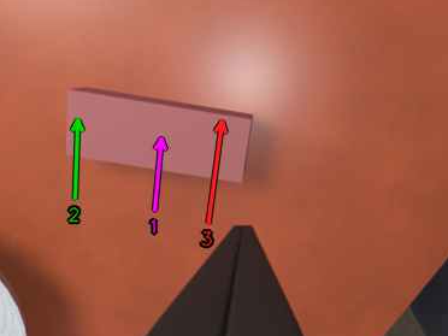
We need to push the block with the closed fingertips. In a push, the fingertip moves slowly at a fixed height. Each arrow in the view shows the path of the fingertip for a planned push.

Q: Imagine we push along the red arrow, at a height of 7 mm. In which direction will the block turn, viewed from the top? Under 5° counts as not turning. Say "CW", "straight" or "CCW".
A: CCW
